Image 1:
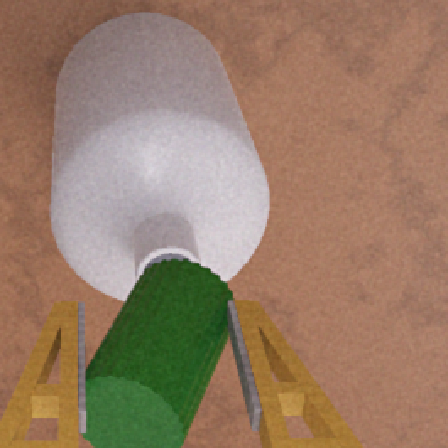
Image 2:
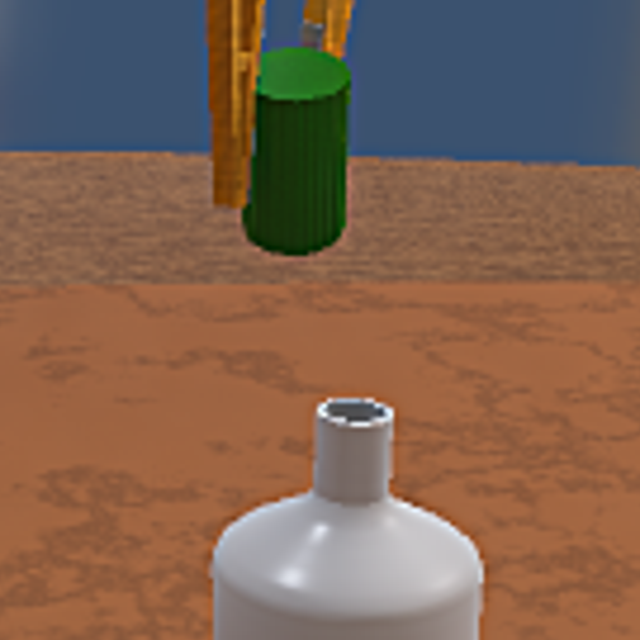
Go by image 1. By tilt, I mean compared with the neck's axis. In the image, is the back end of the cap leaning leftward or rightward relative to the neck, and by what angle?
Leftward, 23°

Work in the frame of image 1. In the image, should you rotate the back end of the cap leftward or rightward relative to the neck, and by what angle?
Rightward, 23°

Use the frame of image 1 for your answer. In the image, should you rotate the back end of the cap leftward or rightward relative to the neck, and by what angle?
Rightward, 23°

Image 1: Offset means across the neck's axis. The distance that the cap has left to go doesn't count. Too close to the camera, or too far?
Too close.

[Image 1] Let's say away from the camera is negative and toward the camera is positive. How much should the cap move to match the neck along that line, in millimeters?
-13.8 mm

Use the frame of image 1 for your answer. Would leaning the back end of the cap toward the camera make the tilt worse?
No

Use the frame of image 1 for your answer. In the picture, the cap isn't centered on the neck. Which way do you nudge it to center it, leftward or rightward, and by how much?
Leftward, 2.1 mm

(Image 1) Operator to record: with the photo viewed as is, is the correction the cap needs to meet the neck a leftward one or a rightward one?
Leftward
